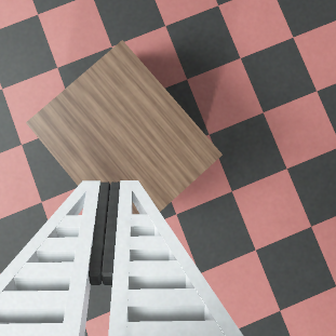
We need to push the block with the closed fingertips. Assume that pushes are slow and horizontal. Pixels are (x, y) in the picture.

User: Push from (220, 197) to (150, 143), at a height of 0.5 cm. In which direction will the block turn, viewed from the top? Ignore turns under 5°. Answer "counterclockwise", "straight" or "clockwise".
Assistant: straight
